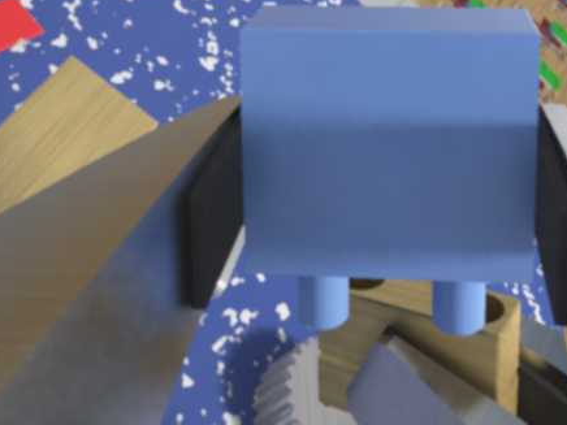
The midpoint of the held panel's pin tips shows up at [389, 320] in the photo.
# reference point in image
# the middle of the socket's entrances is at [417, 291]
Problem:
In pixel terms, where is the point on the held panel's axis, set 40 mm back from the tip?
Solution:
[390, 72]
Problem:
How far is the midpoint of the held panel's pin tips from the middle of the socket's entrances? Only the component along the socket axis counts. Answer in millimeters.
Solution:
1 mm
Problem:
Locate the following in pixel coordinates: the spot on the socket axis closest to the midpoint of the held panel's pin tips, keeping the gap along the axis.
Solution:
[417, 284]
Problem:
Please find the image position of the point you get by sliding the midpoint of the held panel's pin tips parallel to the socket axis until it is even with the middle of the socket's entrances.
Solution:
[389, 327]
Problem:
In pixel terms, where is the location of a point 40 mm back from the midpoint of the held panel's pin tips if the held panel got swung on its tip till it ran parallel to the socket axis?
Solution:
[391, 75]
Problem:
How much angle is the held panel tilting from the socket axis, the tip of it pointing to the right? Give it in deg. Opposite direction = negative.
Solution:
0
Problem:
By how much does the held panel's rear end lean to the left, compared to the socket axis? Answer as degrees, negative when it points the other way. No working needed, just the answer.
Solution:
0
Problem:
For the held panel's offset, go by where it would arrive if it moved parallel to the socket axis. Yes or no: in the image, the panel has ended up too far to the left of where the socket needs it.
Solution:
Yes
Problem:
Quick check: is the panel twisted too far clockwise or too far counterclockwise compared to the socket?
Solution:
counterclockwise
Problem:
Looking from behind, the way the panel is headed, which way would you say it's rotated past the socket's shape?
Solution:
Counterclockwise.
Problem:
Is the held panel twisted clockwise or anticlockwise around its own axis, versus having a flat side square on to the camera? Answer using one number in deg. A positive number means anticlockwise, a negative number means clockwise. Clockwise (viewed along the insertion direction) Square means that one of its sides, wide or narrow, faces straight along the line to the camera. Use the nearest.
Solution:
-3
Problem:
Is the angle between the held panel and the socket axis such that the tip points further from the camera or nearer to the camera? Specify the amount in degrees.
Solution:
nearer, 2°
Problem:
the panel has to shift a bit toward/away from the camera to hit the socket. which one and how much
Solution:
away, 10 mm
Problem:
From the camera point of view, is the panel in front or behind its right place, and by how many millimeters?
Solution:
In front, 10 mm
